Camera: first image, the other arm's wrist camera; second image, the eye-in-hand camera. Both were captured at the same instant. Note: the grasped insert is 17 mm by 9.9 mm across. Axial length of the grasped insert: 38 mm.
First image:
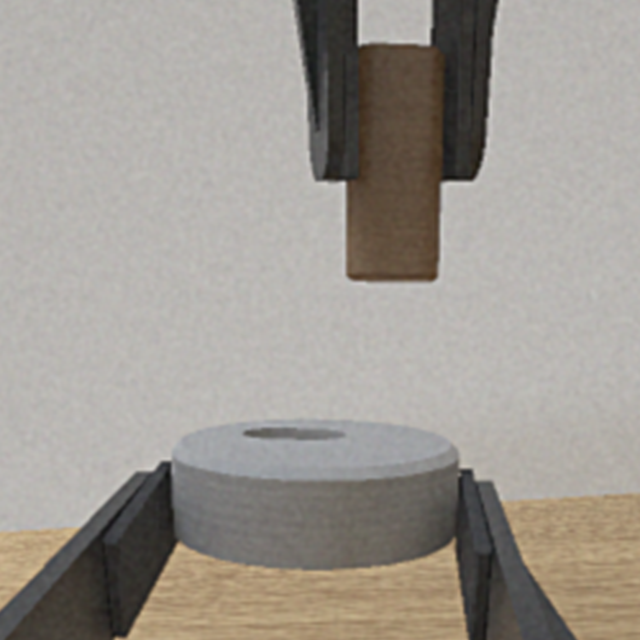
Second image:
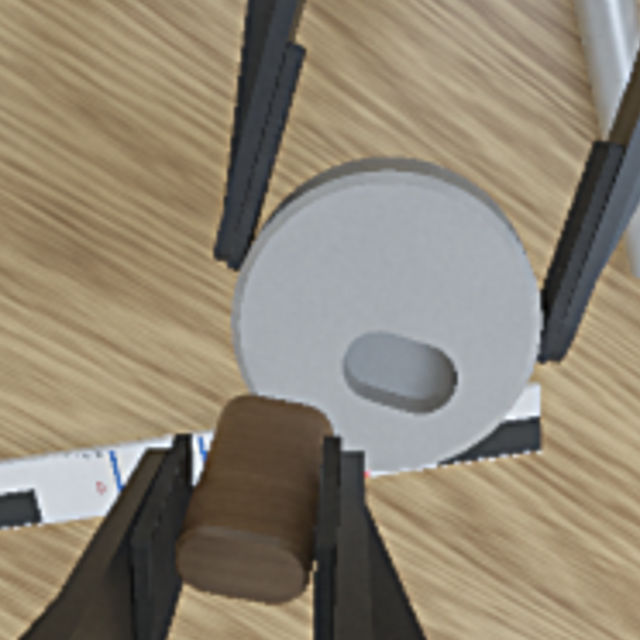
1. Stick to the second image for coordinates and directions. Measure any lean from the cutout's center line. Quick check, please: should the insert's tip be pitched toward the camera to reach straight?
No
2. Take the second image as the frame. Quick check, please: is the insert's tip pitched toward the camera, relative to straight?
Yes
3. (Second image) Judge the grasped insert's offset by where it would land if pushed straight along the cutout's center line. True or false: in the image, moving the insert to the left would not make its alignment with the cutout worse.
False
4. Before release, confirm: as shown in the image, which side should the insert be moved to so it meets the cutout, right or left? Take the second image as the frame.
Right
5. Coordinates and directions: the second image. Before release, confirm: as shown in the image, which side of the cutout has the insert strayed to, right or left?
Left
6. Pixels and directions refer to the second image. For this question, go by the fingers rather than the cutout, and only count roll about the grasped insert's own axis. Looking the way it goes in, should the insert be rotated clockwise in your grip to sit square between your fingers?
No
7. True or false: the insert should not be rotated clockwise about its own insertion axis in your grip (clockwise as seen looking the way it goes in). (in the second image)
True
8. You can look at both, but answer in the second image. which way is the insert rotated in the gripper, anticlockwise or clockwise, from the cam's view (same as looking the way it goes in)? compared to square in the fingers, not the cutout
clockwise
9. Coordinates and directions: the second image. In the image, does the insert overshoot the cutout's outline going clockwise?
No.
